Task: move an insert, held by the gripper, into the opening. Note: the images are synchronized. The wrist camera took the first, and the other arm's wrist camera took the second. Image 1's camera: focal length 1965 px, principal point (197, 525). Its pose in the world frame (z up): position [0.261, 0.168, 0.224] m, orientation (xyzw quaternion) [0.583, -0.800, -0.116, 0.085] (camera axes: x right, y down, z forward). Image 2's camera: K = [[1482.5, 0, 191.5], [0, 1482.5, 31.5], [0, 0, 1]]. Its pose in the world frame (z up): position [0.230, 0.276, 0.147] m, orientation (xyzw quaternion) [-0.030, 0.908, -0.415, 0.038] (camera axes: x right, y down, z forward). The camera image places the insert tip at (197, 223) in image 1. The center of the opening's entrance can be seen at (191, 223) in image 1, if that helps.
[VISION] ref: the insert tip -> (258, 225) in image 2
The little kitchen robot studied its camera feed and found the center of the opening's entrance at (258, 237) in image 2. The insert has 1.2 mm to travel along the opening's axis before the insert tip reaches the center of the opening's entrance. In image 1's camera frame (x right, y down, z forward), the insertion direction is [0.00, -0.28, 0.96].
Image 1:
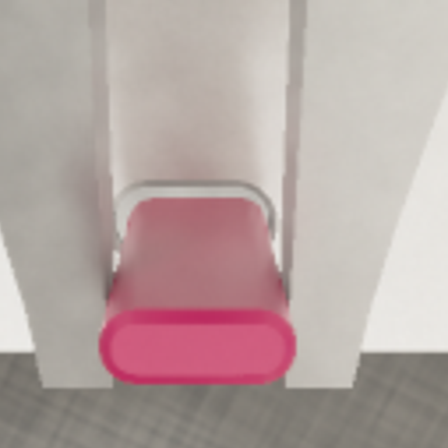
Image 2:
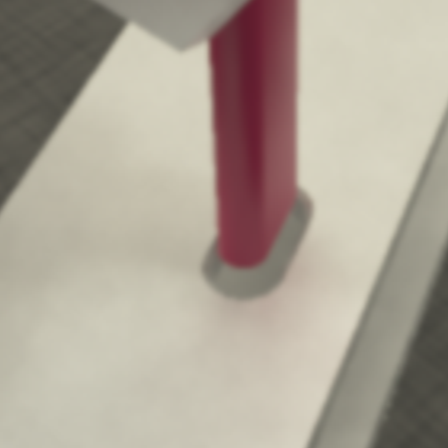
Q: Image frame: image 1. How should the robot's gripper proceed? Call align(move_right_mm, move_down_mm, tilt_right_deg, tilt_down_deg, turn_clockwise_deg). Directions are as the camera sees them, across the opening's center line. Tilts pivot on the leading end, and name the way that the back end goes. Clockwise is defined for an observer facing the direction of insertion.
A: align(-0.5, 0.2, 0, 0, 0)
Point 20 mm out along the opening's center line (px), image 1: (191, 255)
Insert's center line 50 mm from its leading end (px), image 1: (197, 318)
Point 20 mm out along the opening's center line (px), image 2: (255, 92)
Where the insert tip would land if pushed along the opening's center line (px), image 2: (258, 233)
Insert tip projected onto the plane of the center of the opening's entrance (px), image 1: (197, 221)
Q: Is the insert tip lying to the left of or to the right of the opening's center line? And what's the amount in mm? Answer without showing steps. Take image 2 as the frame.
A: 0.0 mm
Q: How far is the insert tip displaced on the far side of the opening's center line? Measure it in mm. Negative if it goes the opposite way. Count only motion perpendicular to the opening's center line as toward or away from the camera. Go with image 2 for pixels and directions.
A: 0.6
